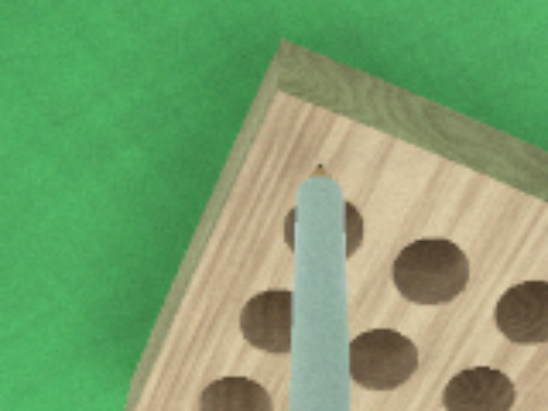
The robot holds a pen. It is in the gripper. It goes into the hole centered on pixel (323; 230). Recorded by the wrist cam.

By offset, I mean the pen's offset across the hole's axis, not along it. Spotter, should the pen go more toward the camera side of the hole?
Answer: No
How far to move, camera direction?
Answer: 11.9 mm away from the camera.
